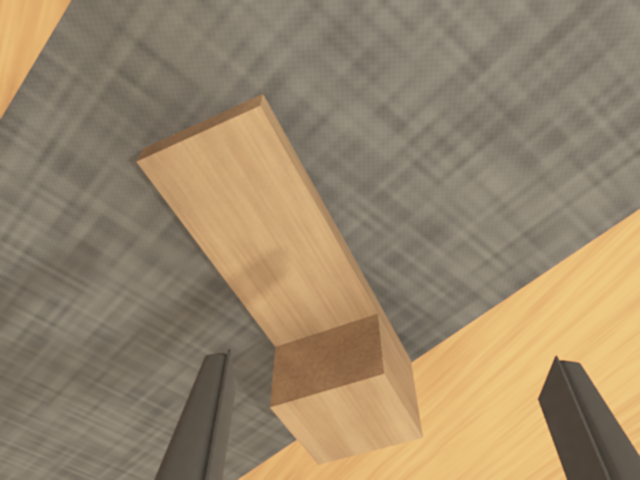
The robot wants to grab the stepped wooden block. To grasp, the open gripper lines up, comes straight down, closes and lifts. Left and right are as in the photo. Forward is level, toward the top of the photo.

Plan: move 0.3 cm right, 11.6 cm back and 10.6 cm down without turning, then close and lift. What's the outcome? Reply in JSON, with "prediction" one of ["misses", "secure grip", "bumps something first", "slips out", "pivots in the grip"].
{"prediction": "bumps something first"}

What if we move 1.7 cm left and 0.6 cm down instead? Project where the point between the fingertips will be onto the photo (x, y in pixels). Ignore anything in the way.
(312, 352)
